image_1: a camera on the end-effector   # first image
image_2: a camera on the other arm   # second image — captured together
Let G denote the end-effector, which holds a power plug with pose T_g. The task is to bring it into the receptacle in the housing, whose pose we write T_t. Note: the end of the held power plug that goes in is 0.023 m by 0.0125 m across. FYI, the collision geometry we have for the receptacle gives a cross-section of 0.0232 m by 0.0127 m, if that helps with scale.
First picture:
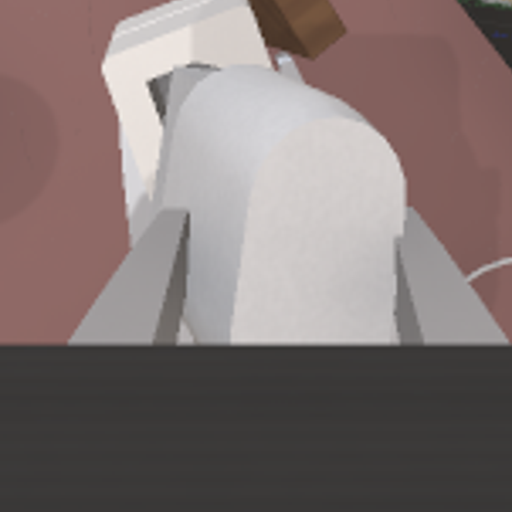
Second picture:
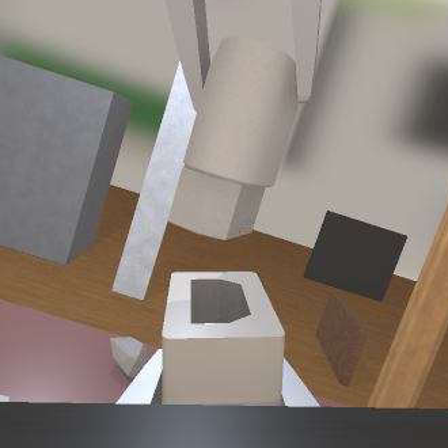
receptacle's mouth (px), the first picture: (214,138)
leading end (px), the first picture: (205,161)
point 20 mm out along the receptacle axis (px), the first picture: (219,191)
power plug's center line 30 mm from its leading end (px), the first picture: (286,236)
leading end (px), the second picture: (215,227)
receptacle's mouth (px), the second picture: (218,298)
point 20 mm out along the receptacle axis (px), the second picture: (220,213)
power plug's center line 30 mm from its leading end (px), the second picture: (253,100)
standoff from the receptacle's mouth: 16.1 mm
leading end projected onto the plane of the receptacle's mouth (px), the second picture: (214,293)
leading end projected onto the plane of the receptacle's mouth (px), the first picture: (202,122)
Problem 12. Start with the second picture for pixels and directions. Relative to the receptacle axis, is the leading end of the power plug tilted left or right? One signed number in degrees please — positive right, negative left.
-15
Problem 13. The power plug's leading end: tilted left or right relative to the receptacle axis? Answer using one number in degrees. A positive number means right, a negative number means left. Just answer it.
-15
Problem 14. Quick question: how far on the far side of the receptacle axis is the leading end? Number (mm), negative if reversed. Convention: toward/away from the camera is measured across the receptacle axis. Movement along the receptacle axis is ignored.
2.8
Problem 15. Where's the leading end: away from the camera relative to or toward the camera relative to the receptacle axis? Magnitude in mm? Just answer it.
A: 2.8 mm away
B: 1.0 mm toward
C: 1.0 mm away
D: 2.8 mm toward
A
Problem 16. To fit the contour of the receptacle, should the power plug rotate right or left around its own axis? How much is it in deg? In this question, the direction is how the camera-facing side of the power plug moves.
right, 30°
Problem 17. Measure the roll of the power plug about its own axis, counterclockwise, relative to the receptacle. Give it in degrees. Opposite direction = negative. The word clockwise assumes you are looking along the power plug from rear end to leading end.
-30
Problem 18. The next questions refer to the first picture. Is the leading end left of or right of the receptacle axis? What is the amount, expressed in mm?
left, 1.5 mm
